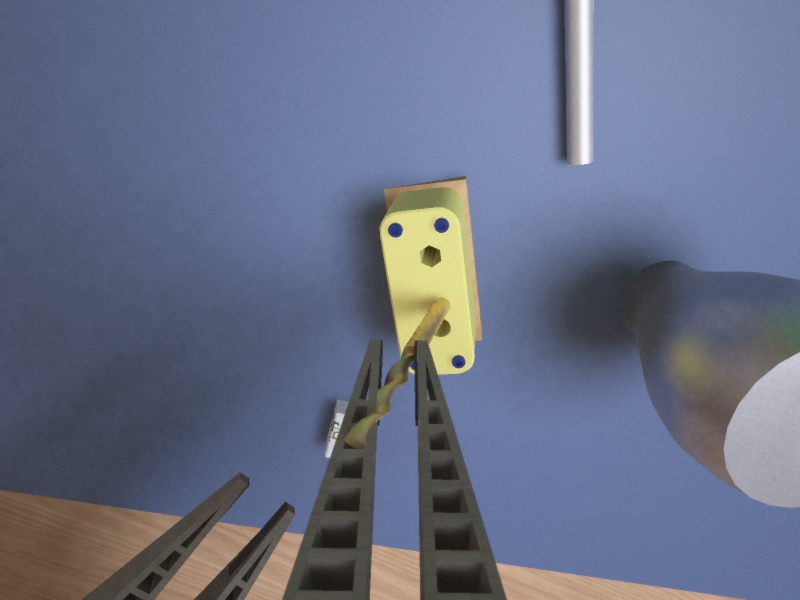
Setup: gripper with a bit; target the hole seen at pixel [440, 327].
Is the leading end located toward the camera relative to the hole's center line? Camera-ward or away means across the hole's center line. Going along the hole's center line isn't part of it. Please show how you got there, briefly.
Leading end at (442, 304), hole at (440, 327)
Gap along the axis ≈ 0.9 mm
Pushed straight in, it lands at (442, 303)
Its miss has a component of 24.5 px toward the camera
Scale that way ≈ 2.69 px/mm
Offset = 24.5 / 2.69 = 9.1 mm
So: Yes

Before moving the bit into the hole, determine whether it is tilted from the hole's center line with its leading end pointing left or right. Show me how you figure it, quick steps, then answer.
Leading end at (442, 304)
50 mm back along its center line: (393, 383)
If it were straight, that would be at (428, 388)
The difference has a component of 35.3 px left
At about 3.98 px/mm, that's 35.3 / 3.98 = 8.9 mm
Its rear end leans asin(8.9 / 50) = 10° that way, so its leading end points right
So: Right

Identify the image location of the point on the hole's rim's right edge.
(450, 329)

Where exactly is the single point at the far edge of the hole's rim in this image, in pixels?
(438, 337)

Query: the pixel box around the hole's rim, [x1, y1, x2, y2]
[429, 318, 450, 337]

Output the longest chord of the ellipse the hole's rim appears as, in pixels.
21 px

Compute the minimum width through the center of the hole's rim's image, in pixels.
18 px

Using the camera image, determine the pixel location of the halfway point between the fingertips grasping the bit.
(398, 345)

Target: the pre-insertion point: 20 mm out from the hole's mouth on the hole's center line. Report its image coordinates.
(435, 357)

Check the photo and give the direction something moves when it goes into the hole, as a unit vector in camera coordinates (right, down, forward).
[0.14, -0.40, 0.90]

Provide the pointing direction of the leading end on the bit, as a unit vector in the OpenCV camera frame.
[0.32, -0.38, 0.87]

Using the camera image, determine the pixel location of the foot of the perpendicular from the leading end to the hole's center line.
(439, 329)
